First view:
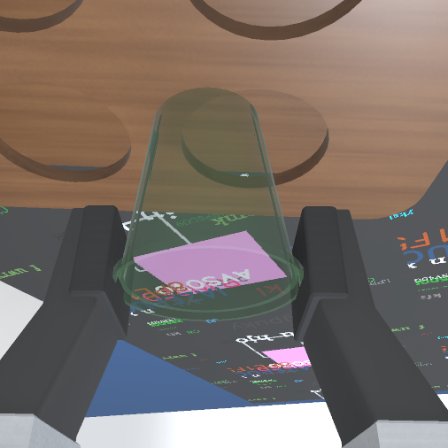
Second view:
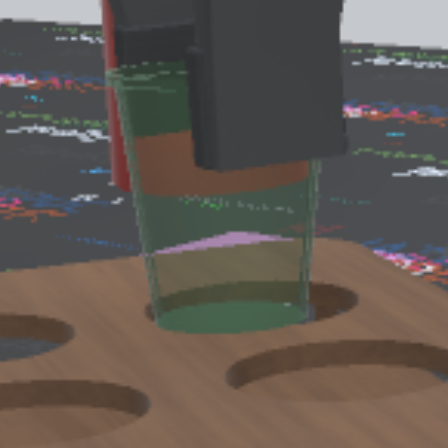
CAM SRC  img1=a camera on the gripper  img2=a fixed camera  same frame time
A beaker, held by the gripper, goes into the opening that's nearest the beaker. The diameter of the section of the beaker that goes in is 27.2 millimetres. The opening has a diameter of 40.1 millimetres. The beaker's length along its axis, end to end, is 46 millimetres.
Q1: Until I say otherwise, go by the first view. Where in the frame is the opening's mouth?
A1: [253, 145]
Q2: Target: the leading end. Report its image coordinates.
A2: [206, 126]
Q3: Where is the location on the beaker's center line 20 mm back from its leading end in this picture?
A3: [207, 190]
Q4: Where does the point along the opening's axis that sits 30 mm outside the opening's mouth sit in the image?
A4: [255, 240]
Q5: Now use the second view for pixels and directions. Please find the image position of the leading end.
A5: [231, 319]
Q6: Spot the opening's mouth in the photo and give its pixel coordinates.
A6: [251, 304]
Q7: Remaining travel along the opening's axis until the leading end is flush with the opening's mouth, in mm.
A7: 0.9 mm
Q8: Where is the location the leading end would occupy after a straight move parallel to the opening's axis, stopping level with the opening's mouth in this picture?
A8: [231, 324]
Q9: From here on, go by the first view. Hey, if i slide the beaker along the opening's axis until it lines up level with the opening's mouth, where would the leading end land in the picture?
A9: [206, 124]
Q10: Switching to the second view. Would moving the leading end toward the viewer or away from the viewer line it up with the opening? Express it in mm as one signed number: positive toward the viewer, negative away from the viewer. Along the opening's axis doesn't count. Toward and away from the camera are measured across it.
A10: -14.5
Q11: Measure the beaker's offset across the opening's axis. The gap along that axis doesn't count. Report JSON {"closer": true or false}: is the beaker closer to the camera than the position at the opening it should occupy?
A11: {"closer": true}
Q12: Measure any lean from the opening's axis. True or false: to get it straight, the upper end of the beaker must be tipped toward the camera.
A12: True
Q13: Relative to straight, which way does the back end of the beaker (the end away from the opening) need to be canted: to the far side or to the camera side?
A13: Camera side
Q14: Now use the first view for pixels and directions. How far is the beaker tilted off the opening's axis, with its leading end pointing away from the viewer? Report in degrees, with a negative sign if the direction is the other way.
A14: -1
